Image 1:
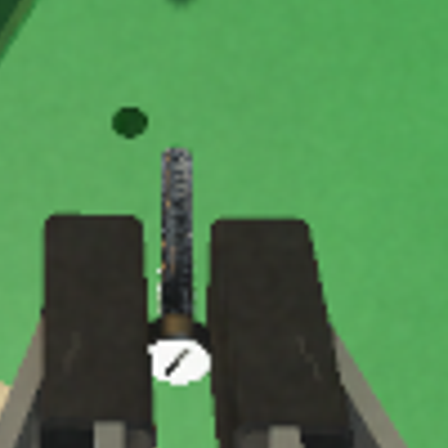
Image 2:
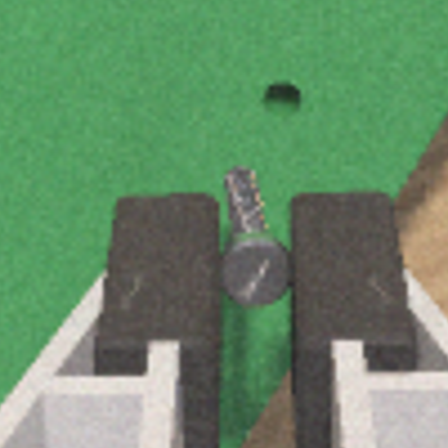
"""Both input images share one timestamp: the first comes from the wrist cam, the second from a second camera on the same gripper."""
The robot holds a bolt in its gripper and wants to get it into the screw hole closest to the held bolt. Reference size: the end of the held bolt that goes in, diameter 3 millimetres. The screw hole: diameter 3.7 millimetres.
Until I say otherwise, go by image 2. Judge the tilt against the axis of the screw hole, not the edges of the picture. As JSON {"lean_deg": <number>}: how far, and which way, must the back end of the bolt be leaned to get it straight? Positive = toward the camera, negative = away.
{"lean_deg": -8}
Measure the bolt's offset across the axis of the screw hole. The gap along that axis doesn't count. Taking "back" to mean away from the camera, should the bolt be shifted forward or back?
forward
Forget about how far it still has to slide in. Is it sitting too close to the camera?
No
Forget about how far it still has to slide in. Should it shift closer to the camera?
Yes
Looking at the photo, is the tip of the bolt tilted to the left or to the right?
To the left.
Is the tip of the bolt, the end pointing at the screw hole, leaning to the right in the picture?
No
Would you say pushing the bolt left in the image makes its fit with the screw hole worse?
Yes
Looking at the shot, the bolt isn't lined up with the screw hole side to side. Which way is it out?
Left
